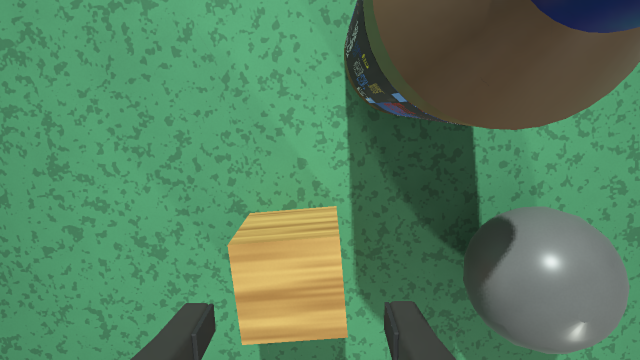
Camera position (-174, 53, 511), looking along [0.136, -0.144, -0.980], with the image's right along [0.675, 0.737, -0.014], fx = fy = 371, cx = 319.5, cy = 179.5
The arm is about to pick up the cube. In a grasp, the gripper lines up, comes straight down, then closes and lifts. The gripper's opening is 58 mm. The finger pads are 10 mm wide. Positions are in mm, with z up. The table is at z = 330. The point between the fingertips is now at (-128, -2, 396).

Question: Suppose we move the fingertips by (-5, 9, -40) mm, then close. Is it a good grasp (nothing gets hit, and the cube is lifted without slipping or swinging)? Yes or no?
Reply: No

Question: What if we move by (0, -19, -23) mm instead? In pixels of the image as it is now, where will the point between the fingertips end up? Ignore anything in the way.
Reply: (269, 313)
